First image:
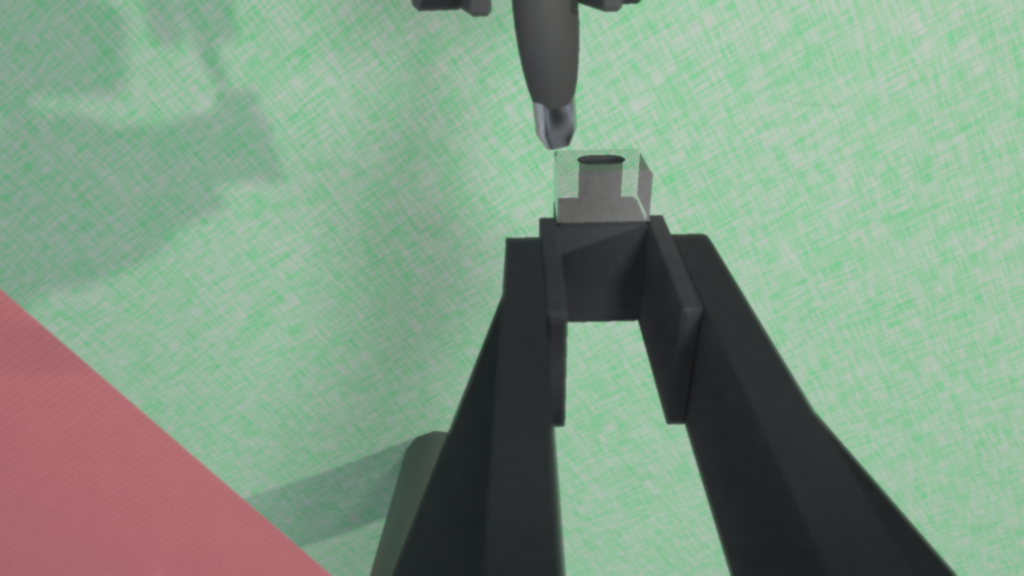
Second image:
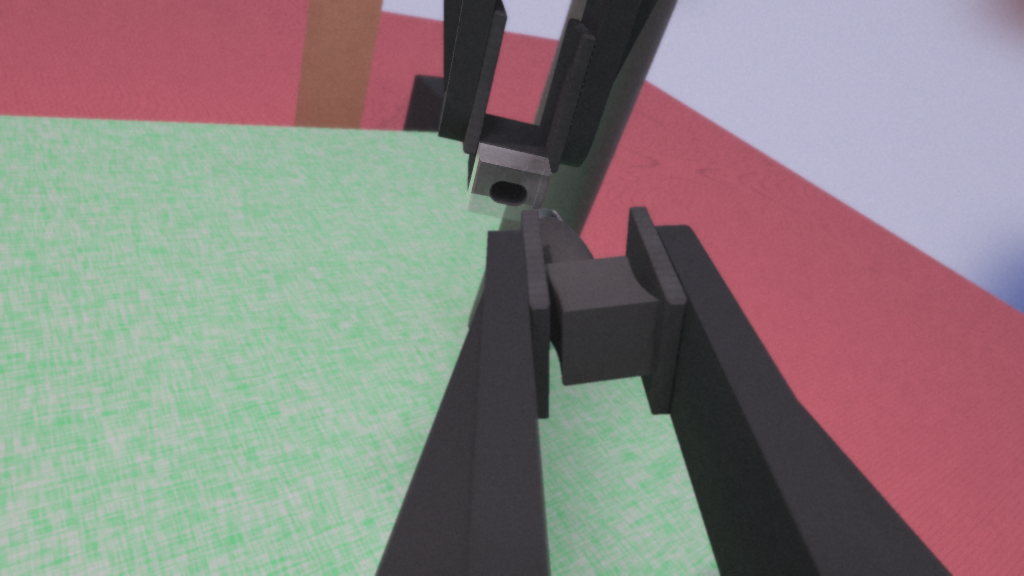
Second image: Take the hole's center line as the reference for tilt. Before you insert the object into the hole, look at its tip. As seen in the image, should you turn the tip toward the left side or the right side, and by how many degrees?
The right side, 8 degrees
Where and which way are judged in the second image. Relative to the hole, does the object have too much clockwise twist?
No.
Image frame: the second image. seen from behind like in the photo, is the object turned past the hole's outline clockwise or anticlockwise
anticlockwise
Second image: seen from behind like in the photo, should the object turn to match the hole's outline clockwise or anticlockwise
clockwise
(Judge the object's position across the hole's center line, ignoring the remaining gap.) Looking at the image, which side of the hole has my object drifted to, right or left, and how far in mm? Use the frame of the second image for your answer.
Right, 4.8 mm
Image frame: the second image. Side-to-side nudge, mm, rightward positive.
-4.8 mm
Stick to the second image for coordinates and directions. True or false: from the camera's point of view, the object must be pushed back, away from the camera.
False
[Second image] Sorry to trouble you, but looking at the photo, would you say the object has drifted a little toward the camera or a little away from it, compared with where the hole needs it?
away
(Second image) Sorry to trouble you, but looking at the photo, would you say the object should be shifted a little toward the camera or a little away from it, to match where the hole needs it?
toward
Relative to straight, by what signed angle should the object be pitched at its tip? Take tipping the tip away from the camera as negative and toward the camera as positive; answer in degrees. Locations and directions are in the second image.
+5°
